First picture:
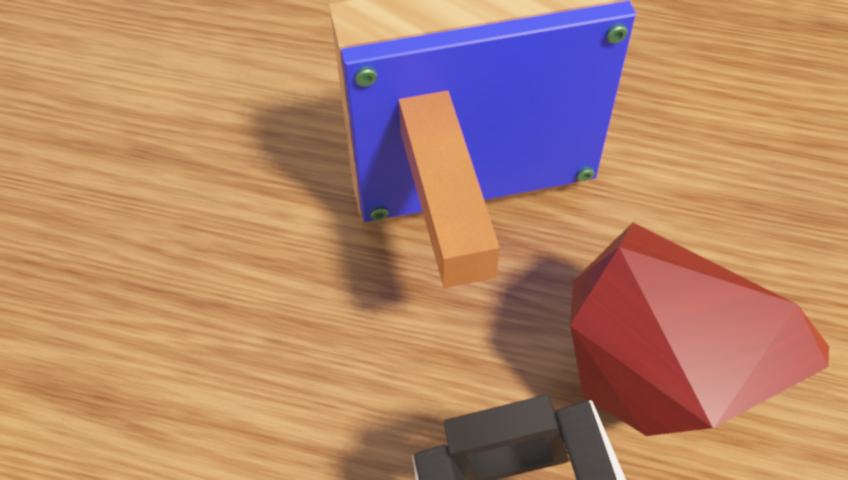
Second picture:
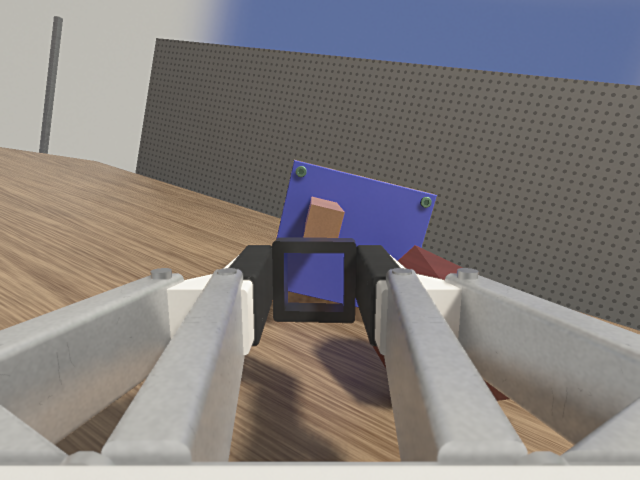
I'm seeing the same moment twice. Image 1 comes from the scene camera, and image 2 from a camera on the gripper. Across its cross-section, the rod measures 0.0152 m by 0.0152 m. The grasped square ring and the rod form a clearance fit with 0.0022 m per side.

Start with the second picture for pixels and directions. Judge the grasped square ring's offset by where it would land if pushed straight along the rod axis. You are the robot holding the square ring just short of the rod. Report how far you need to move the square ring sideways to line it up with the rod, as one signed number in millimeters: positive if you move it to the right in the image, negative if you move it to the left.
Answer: +4 mm
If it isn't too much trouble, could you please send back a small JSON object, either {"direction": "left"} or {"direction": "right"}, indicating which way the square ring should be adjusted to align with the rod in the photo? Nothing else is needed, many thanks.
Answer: {"direction": "right"}
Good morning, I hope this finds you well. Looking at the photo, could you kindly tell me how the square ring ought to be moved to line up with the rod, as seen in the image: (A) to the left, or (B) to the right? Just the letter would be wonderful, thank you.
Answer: B
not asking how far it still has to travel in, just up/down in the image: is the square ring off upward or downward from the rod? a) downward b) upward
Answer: a
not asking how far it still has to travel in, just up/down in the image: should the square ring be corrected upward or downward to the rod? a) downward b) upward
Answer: b
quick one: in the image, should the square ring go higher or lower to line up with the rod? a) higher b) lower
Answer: a
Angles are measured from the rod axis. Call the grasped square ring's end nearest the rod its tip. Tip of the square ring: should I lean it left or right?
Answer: Left.
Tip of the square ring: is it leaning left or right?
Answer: Right.
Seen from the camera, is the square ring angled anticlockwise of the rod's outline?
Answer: Yes
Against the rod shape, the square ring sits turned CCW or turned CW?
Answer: CCW
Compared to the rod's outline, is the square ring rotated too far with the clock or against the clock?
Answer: against
